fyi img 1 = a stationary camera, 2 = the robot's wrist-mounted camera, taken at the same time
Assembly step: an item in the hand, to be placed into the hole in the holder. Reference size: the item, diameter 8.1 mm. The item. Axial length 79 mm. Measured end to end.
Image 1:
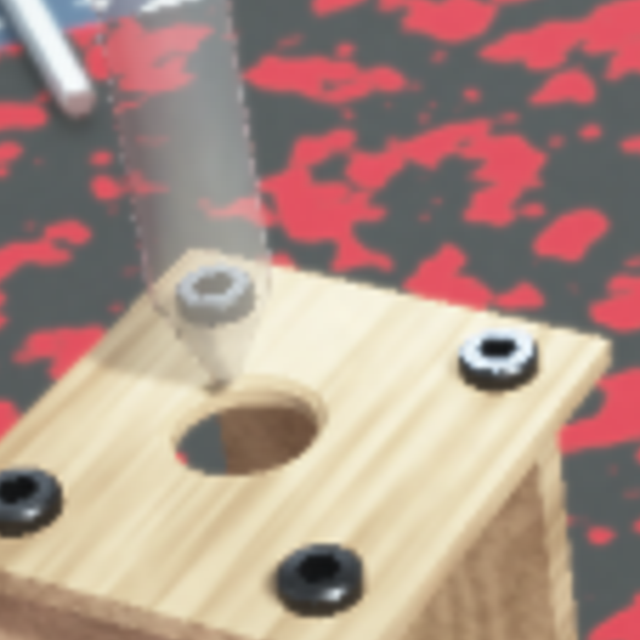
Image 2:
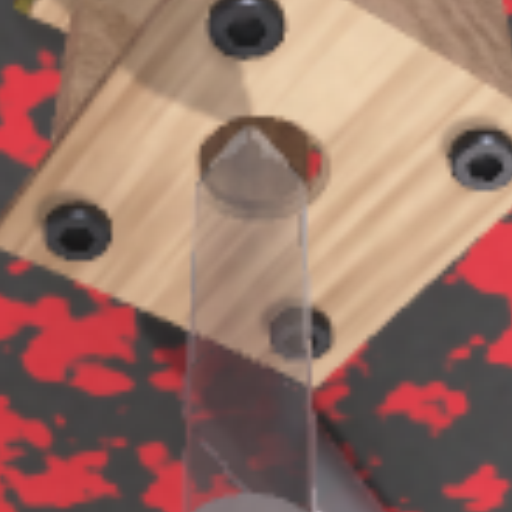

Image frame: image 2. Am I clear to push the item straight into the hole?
Not yet. Move the item 0.7 mm right and 4.1 mm away from the camera. Then guide it straight in.
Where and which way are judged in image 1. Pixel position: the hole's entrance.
[243, 424]
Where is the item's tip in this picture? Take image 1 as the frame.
[226, 376]
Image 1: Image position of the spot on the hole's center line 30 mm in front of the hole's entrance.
[174, 26]
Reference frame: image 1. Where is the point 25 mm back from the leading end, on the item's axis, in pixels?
[169, 50]
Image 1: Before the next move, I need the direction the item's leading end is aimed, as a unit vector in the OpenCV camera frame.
[0.05, 0.79, 0.61]
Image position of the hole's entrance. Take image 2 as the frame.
[259, 169]
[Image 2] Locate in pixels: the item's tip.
[249, 137]
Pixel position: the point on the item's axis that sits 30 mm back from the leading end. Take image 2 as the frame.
[249, 420]
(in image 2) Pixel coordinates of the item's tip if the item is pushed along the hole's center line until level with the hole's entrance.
[249, 128]
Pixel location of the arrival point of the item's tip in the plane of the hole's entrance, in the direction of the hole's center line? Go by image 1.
[228, 389]
